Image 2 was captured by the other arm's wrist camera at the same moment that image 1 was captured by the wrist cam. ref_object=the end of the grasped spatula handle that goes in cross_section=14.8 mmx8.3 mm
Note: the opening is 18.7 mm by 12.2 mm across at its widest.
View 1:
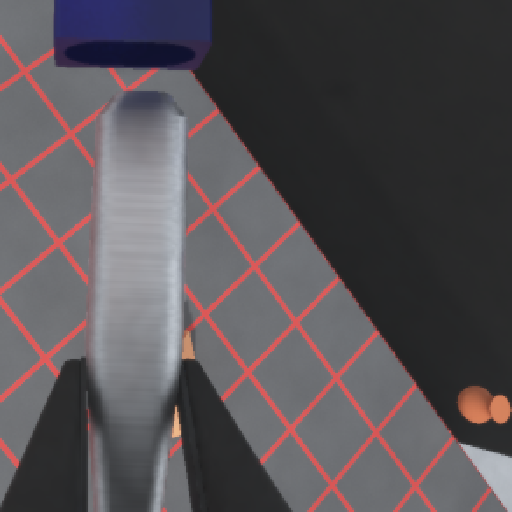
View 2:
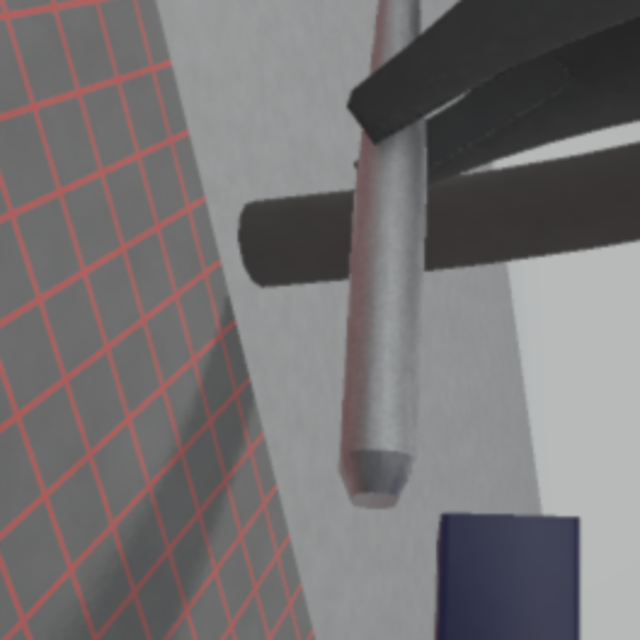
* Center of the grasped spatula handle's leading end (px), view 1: [143, 94]
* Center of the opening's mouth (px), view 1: [130, 54]
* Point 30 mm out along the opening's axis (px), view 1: [128, 269]
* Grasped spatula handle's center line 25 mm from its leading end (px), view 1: [137, 252]
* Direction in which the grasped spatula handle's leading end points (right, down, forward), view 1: [0.04, -0.98, 0.19]
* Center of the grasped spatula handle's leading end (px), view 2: [375, 501]
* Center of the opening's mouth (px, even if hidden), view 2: [503, 529]
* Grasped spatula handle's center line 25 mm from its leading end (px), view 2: [384, 292]
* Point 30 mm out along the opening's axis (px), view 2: [507, 283]
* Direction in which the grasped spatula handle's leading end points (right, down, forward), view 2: [-0.01, 0.96, -0.29]
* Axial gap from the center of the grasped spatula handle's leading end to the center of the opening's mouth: 2.3 mm
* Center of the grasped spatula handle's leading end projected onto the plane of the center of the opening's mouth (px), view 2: [374, 521]
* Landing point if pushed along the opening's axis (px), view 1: [143, 81]
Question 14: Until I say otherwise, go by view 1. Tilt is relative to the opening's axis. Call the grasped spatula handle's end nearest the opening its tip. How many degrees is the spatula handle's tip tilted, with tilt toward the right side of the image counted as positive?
2°
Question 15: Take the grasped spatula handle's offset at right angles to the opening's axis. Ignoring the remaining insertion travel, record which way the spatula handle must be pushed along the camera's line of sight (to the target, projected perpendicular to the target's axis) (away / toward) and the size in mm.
Toward, 14.8 mm
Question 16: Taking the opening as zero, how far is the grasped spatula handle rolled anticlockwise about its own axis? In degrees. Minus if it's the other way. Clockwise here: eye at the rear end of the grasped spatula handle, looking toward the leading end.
+6
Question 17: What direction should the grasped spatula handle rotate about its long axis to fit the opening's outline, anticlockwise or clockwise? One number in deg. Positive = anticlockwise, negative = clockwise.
-6
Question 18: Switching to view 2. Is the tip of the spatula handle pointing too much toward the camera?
Yes
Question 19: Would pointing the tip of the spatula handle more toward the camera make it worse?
Yes
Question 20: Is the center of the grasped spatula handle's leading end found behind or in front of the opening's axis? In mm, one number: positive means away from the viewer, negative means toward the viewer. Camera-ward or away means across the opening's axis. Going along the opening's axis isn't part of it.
-3.4
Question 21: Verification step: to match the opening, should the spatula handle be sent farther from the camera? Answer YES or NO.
YES
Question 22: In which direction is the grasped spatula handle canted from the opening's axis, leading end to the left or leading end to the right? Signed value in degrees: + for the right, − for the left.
0
